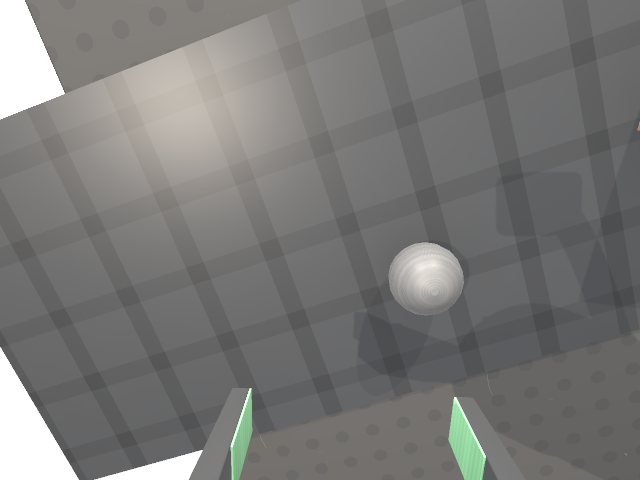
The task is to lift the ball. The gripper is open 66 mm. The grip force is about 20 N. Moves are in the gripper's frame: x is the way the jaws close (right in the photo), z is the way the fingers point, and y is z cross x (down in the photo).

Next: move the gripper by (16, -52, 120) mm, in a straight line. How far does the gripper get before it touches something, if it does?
About 76 mm

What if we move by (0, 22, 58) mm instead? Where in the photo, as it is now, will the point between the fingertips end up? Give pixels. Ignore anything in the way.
(342, 371)

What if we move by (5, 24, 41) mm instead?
(354, 397)

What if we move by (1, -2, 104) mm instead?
(343, 292)
